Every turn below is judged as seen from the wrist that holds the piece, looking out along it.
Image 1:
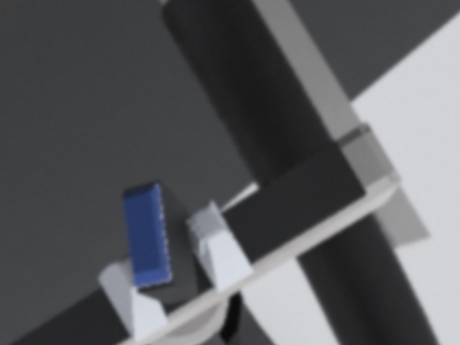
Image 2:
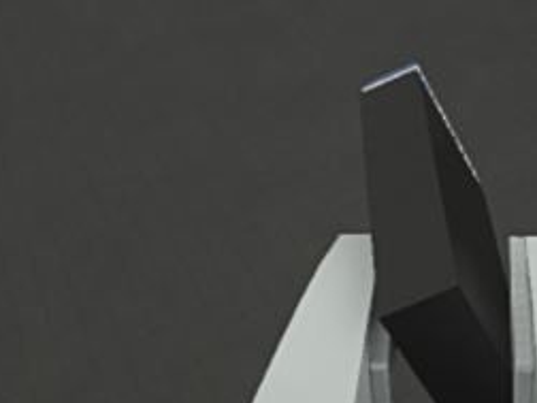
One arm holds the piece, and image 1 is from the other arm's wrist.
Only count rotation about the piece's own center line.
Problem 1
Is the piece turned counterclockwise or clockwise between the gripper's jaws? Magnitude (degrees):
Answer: 21.8° counterclockwise
